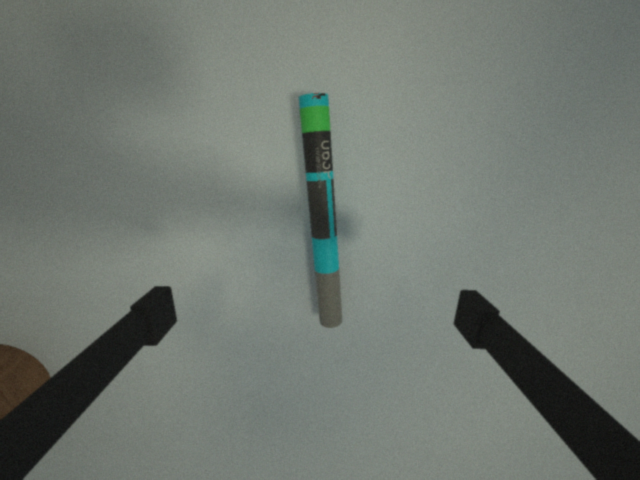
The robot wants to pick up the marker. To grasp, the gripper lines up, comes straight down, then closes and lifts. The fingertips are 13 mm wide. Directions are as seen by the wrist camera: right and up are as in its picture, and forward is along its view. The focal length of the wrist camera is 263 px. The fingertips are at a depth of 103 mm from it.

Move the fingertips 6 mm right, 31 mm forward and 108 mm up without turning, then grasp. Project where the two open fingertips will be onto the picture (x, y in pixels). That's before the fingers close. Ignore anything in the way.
[221, 76] and [436, 80]

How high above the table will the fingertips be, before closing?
11 mm

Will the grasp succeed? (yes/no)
no
